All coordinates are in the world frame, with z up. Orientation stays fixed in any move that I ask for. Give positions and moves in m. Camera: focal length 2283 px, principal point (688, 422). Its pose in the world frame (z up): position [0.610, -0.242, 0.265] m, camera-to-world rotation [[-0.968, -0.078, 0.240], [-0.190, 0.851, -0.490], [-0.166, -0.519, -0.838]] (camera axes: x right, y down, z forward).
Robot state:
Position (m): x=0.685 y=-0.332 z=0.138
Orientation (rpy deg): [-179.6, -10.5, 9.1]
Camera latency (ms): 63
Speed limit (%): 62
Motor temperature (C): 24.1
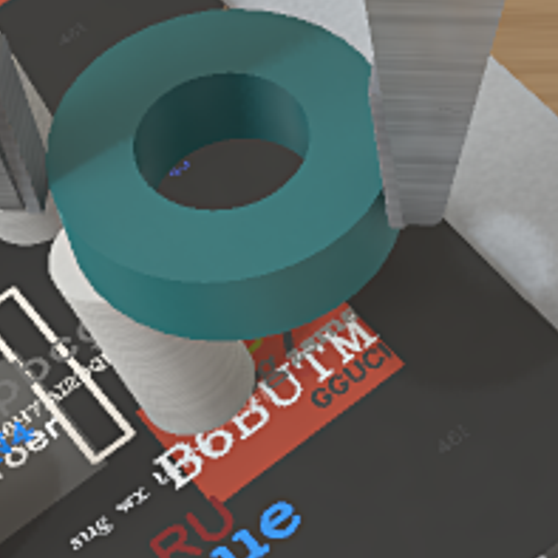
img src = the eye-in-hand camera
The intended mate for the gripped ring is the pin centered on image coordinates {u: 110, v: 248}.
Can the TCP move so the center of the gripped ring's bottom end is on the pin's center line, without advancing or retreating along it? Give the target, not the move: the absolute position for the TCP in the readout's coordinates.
x=0.700 y=-0.333 z=0.138

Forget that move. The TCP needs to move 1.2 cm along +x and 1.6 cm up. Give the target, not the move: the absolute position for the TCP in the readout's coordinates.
x=0.697 y=-0.332 z=0.154

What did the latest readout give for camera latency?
63 ms
